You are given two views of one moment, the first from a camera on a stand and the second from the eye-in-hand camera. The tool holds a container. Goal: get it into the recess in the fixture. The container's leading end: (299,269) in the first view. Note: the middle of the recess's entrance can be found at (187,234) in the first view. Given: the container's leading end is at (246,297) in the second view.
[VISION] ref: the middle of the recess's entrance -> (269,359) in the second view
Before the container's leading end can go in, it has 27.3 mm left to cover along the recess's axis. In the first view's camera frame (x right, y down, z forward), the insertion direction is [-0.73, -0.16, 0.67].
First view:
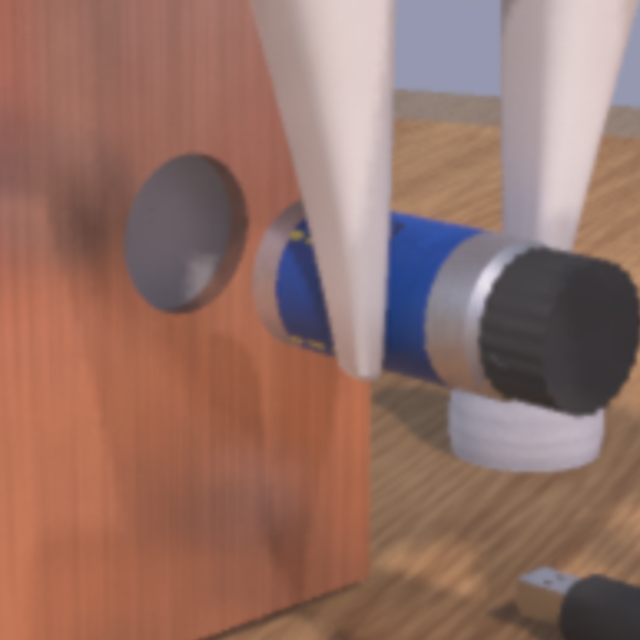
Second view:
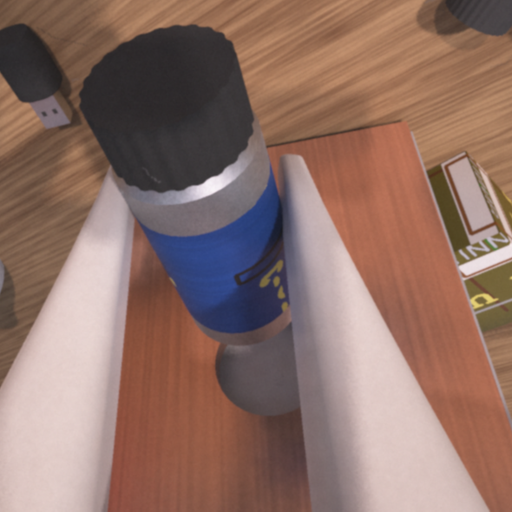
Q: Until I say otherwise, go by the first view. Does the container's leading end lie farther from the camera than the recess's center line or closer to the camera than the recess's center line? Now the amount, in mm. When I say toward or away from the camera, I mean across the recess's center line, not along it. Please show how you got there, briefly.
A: The first view: leading end at (299,269), recess at (187,234)
The second view: leading end at (246,297), recess at (269,359)
Let g be the gap along the axis, d the offset away from the first view's camera, and s the offset downward in the first view
s ≈ 1.4 mm
In the first view it looks 18.8 mm out along the axis: 0.68 g + 0.73 d = 18.8
In the second view it looks 0.5 mm across the axis (right is positive): -0.81 d + 0.58 s = 0.5
Solving: g = 27.2 mm, d = 0.4 mm
Answer: 0.4 mm farther
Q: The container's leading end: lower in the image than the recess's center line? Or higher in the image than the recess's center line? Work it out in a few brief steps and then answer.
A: Leading end at (299,269), recess at (187,234)
Gap along the axis ≈ 27.3 mm
Pushed straight in, it lands at (187,242)
Its miss has a component of 8.3 px down in the image
Scale that way ≈ 5.88 px/mm
Offset = 8.3 / 5.88 = 1.4 mm
Answer: lower
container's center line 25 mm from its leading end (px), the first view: (412,296)
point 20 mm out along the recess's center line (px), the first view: (268,253)
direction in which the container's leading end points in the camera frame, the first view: [-0.73, -0.15, 0.67]
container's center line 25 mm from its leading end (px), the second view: (218,227)
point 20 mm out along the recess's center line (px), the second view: (253,320)
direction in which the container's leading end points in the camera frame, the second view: [0.28, 0.63, 0.72]
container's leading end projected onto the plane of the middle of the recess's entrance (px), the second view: (269,354)
